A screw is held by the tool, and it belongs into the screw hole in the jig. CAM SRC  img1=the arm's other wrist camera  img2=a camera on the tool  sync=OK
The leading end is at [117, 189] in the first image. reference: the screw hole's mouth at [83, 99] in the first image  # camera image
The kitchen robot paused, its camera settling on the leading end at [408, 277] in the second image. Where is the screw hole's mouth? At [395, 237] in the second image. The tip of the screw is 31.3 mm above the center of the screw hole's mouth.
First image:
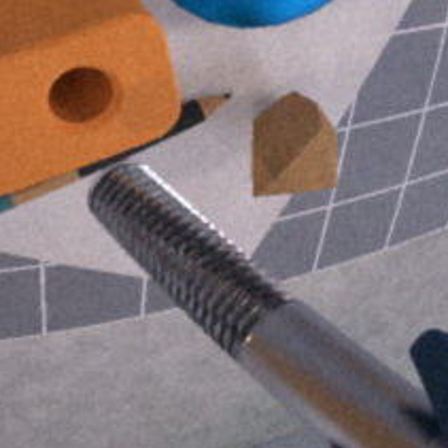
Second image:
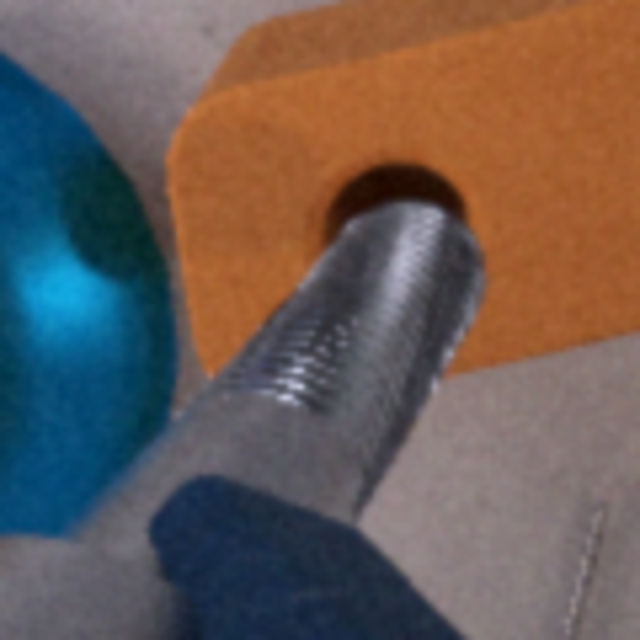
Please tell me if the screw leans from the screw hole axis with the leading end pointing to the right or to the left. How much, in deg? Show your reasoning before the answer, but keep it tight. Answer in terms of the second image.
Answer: Leading end at [408, 277]
50 mm back along its center line: [257, 481]
If it were straight, that would be at [404, 457]
The difference has a component of 146.0 px to the left
At about 14.2 px/mm, that's 146.0 / 14.2 = 10.3 mm
Its back end leans asin(10.3 / 50) = 12° that way, so its leading end points to the right
Answer: right, 12 deg
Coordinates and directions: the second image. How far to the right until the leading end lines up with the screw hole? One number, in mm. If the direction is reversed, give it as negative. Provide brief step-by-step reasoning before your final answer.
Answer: Leading end at [408, 277], screw hole at [395, 237]
Gap along the axis ≈ 31.3 mm
Pushed straight in, it lands at [408, 204]
Its miss has a component of 12.2 px to the right
Scale that way ≈ 8.91 px/mm
Offset = 12.2 / 8.91 = 1.4 mm
Answer: -1.4
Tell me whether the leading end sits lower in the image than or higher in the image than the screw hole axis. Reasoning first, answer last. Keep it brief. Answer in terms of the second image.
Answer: Leading end at [408, 277], screw hole at [395, 237]
Gap along the axis ≈ 31.3 mm
Pushed straight in, it lands at [408, 204]
Its miss has a component of 32.1 px toward the top of the picture
Scale that way ≈ 8.55 px/mm
Offset = 32.1 / 8.55 = 3.8 mm
Answer: higher
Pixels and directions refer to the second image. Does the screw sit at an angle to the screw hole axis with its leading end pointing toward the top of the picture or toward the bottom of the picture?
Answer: up
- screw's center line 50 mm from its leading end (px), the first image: [269, 331]
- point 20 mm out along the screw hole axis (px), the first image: [107, 145]
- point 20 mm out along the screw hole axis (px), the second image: [393, 284]
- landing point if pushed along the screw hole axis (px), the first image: [78, 113]
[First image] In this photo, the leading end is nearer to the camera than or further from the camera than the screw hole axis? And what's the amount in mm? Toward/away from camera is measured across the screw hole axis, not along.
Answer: further, 3.2 mm
